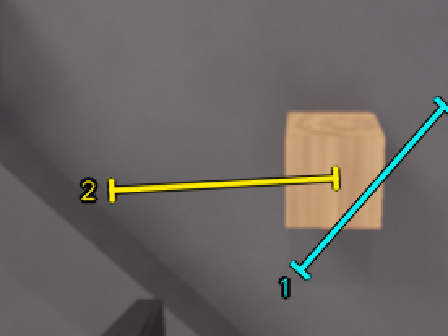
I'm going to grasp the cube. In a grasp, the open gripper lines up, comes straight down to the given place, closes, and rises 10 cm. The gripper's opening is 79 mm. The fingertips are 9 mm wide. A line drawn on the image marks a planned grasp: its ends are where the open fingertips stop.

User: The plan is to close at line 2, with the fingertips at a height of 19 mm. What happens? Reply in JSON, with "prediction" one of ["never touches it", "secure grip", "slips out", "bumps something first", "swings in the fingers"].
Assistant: {"prediction": "bumps something first"}
